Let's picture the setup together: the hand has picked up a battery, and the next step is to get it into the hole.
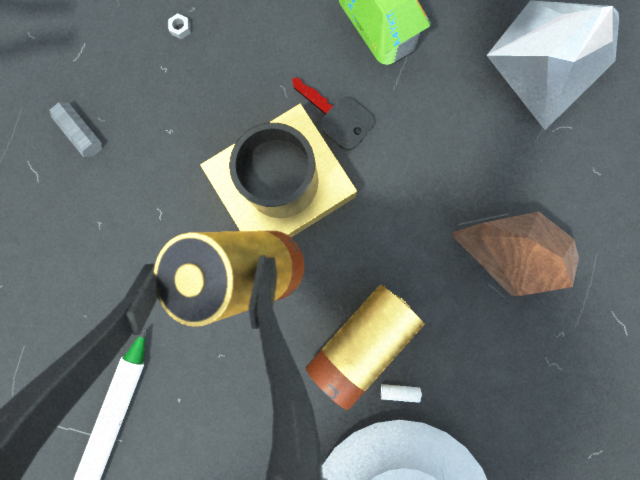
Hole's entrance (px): [271, 164]
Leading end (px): [272, 264]
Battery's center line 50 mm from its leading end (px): [191, 279]
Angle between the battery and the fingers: 34°
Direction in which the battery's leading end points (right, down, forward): [0.35, -0.02, 0.94]
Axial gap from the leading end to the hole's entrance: 4 mm
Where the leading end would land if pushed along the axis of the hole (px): [274, 265]
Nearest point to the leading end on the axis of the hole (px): [270, 161]
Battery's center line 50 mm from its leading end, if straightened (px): [247, 256]
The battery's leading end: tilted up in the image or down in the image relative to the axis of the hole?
Up
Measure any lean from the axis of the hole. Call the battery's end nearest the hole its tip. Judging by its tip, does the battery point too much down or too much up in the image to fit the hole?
up
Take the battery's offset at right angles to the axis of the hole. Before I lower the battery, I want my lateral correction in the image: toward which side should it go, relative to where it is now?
The left.
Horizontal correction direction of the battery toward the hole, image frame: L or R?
L
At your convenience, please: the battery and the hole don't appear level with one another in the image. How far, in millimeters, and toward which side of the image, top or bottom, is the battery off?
Toward the bottom, 40 mm
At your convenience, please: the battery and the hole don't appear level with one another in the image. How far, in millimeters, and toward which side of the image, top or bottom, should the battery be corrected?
Toward the top, 40 mm
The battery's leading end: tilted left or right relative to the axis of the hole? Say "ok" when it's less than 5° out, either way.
Right
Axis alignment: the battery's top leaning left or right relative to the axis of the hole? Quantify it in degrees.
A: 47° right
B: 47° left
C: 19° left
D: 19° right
C
